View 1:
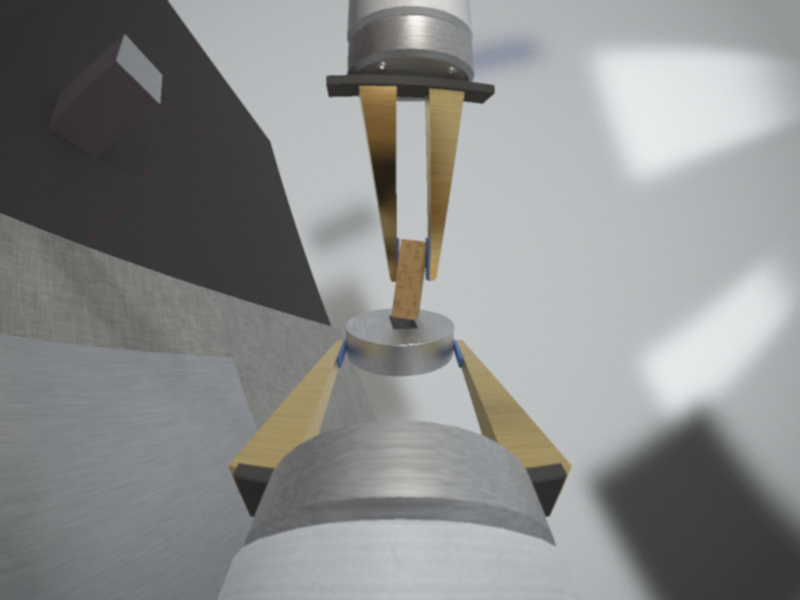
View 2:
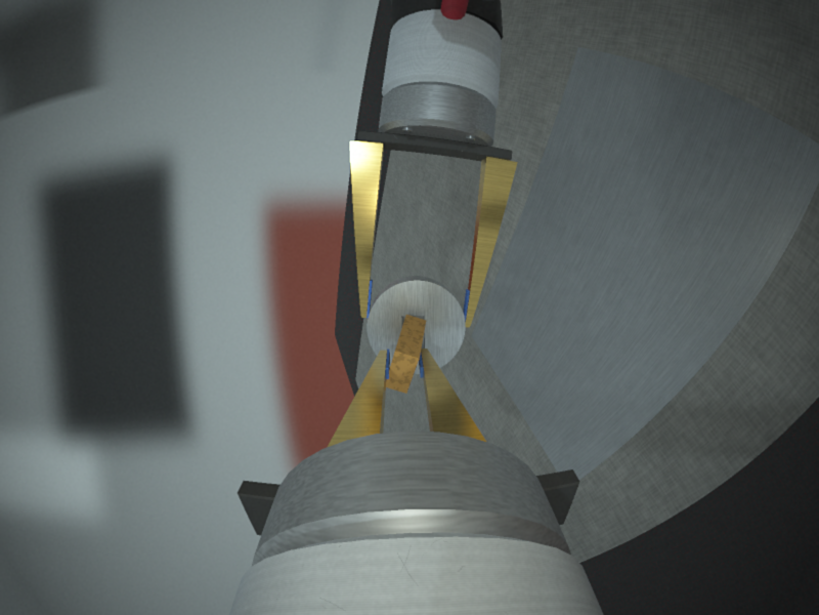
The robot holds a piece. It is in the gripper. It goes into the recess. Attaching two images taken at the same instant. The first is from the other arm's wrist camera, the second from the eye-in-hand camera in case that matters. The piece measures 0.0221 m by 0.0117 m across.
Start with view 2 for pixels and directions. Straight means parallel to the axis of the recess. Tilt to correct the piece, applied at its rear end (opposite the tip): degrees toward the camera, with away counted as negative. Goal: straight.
10°

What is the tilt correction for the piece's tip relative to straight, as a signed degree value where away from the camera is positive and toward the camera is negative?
+10°

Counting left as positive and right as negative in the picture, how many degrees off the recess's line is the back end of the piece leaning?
10°

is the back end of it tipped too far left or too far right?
left

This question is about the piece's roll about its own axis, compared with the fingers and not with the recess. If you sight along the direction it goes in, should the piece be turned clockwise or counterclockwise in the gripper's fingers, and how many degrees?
Counterclockwise, 17 degrees

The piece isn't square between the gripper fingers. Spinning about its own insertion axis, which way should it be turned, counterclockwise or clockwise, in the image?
counterclockwise

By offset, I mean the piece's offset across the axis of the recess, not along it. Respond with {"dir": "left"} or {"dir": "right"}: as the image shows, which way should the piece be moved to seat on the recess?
{"dir": "right"}

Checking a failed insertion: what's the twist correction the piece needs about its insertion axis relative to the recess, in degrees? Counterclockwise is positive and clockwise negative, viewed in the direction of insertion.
17°

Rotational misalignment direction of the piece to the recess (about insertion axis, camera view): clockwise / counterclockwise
clockwise

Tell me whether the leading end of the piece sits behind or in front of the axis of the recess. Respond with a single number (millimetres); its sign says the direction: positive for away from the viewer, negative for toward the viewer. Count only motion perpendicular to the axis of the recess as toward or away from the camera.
-2.4

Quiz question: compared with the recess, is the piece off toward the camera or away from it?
Toward it

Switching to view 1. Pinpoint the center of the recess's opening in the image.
[402, 321]

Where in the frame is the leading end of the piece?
[405, 316]

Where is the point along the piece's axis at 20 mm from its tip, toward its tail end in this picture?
[410, 278]

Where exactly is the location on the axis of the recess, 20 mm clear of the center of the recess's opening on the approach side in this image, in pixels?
[402, 285]

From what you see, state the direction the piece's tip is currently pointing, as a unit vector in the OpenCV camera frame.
[-0.13, 0.99, 0.07]

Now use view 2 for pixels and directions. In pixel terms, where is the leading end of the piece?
[411, 333]

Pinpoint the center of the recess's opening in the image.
[413, 335]

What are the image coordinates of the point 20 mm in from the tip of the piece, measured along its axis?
[406, 351]

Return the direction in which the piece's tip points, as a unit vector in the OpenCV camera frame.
[0.12, -0.41, 0.90]

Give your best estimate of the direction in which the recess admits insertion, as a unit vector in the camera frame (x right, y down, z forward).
[-0.03, -0.24, 0.97]

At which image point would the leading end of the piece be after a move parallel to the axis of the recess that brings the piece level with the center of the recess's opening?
[410, 331]

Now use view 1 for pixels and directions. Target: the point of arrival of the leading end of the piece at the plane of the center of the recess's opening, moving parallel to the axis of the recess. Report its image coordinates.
[405, 322]

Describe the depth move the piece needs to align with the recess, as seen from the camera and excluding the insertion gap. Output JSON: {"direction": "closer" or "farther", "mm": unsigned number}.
{"direction": "farther", "mm": 2.0}
